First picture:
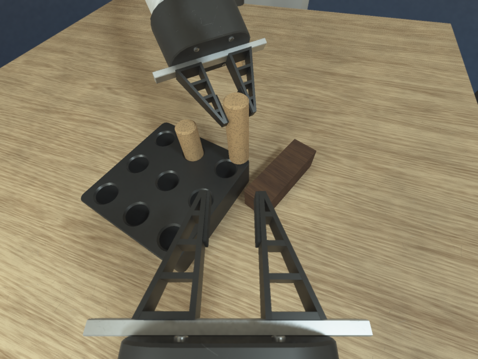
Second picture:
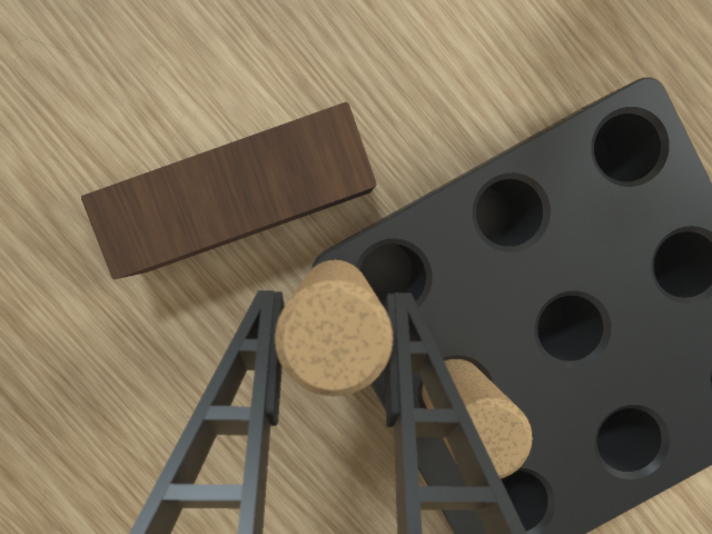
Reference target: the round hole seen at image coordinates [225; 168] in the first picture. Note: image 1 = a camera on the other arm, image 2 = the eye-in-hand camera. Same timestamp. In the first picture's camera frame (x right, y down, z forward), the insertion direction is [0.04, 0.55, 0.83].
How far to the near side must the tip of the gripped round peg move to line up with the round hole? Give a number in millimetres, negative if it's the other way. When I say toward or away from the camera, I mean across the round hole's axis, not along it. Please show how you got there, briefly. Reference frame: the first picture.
Tip at (239, 157), round hole at (225, 168)
Gap along the axis ≈ 1.5 mm
Pushed straight in, it lands at (239, 158)
Its miss has a component of 8.7 px to the far side
Scale that way ≈ 0.64 px/mm
Offset = 8.7 / 0.64 = 13.6 mm
So: 13.6

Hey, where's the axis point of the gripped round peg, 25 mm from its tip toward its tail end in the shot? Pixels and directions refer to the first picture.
(238, 143)

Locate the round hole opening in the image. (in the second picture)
(393, 278)

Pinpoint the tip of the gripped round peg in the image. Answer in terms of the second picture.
(334, 293)

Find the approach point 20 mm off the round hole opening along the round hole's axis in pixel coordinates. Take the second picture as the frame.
(399, 283)

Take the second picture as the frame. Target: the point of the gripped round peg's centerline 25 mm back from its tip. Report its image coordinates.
(334, 302)

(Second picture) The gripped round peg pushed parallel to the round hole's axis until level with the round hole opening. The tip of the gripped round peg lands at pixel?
(334, 292)
